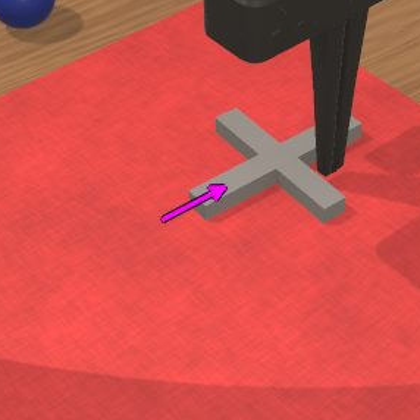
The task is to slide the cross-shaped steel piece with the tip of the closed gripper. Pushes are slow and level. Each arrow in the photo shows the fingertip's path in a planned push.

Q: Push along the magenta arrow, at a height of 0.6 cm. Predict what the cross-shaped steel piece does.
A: It slides along with almost no turn.
